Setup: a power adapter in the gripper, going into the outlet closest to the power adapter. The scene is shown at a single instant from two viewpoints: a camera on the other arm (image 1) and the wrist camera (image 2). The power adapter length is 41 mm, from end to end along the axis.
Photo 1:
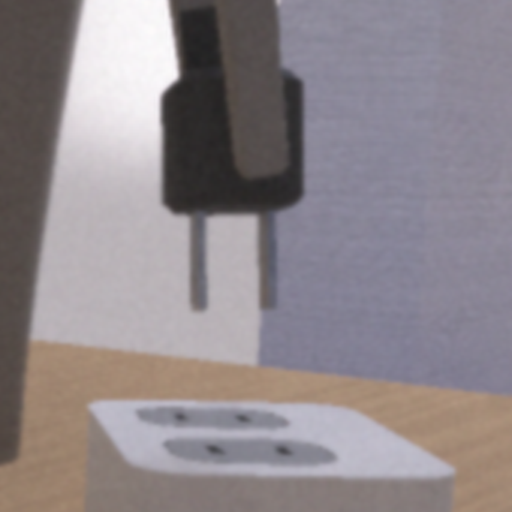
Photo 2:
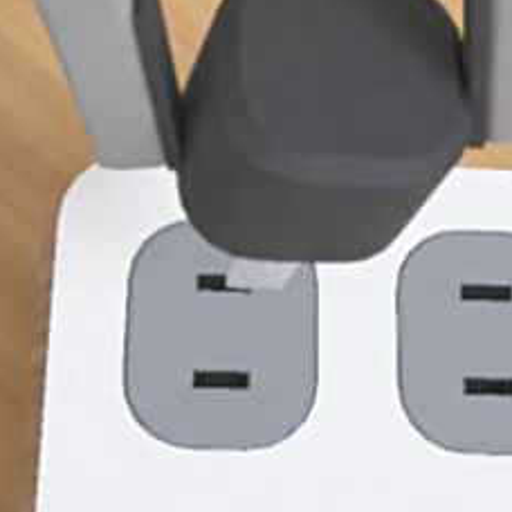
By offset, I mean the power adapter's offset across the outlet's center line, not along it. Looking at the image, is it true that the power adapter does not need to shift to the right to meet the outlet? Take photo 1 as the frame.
No

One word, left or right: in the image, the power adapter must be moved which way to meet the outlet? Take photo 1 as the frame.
right

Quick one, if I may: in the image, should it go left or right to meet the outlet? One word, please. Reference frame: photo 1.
right

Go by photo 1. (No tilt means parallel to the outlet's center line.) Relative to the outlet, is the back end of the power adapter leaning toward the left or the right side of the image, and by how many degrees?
Toward the left side, 4 degrees

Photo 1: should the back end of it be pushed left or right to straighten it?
right

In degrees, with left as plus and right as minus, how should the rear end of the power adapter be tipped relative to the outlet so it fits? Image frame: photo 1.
-4°

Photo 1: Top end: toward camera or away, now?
away
